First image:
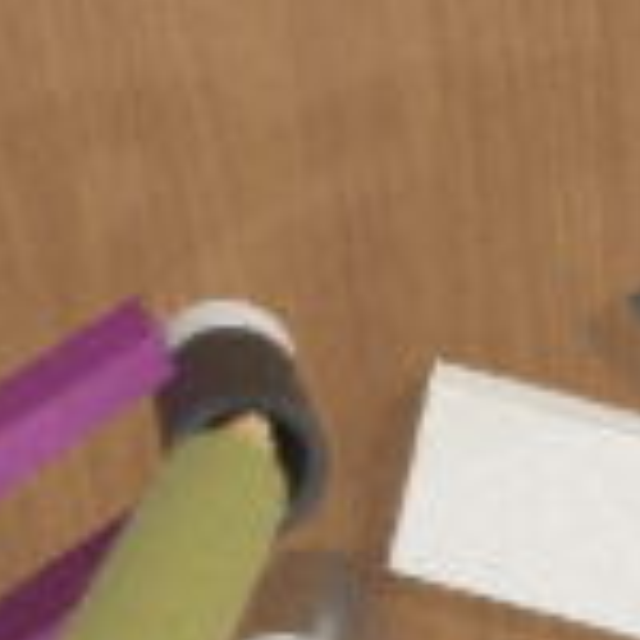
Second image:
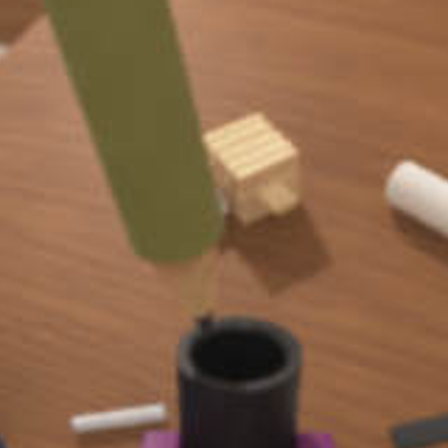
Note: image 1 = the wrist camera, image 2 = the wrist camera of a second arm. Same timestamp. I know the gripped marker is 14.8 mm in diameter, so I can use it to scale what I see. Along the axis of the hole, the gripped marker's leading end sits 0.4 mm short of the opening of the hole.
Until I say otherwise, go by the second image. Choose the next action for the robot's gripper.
Swing the gripped marker's tail end 10° right and 14° farther from the camera, pivoting on its leading end. Move the gripped marker 5.4 mm right and 5.6 mm closer to the camera. Then slide it straight in.
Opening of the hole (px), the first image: [247, 470]
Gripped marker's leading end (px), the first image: [260, 416]
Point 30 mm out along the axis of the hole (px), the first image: [275, 581]
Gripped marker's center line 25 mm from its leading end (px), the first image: [219, 496]
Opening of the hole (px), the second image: [239, 351]
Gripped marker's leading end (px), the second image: [207, 330]
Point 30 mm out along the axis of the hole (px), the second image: [240, 185]
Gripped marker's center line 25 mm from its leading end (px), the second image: [174, 221]
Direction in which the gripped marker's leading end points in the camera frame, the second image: [0.19, 0.58, 0.79]
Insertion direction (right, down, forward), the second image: [0.00, 0.76, 0.64]
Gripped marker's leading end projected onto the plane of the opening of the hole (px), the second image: [207, 332]
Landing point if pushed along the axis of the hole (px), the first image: [259, 415]
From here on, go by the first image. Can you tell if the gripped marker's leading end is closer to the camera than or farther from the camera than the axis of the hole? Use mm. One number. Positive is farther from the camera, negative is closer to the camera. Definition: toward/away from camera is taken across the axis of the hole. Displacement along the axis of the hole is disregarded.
-7.0
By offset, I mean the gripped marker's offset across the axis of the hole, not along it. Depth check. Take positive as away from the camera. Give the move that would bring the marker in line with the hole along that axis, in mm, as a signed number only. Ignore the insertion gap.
+7.0
